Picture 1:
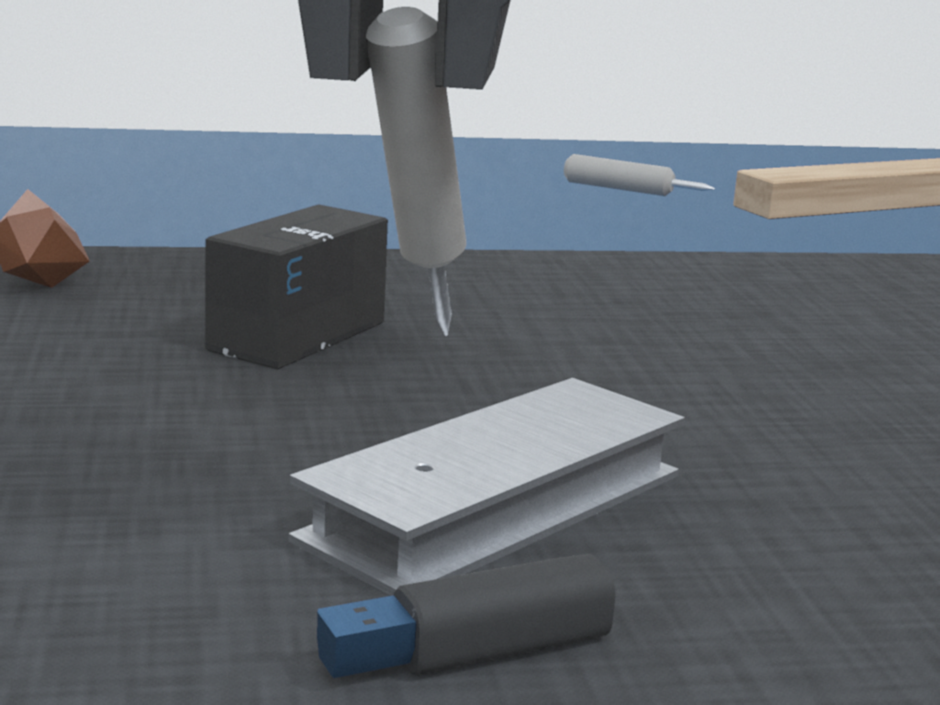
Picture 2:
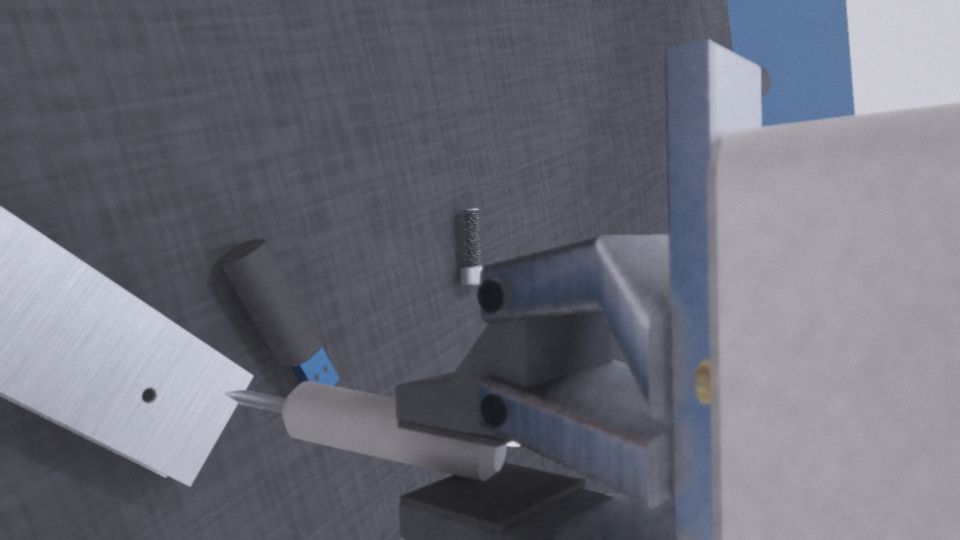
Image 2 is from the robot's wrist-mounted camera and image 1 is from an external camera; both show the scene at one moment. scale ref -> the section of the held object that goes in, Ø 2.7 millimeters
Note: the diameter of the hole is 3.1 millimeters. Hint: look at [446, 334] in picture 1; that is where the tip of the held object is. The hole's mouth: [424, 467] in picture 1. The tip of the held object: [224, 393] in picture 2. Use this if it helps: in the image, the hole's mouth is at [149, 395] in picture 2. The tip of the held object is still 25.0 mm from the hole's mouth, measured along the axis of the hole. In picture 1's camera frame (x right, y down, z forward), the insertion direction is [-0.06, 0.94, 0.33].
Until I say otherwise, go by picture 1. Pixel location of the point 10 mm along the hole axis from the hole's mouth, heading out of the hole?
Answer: [427, 413]

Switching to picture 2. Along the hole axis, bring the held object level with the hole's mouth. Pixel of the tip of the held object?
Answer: [161, 380]

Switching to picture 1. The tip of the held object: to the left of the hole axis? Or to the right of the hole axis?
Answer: Right

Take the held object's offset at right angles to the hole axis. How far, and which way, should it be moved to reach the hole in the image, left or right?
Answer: 2 mm left

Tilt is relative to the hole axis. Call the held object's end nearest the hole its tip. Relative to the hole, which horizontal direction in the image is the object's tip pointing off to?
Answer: Right

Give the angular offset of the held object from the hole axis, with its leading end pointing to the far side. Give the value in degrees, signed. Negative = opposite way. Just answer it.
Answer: 19

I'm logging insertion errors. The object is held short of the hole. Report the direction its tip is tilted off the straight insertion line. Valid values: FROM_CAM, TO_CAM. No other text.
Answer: FROM_CAM

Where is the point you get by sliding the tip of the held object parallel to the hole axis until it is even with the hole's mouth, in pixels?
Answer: [438, 474]

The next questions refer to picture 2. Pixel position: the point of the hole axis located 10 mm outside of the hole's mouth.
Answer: [173, 400]

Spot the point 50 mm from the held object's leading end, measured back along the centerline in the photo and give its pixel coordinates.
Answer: [468, 444]

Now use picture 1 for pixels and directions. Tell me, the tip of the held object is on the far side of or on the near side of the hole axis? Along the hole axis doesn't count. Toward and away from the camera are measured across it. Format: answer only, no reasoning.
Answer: Near side

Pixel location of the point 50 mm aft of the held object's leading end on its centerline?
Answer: [405, 54]

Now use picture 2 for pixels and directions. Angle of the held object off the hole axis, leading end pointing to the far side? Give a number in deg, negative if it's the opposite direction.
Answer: -21

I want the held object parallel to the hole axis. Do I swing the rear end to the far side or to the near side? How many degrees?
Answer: Near side, 21 deg
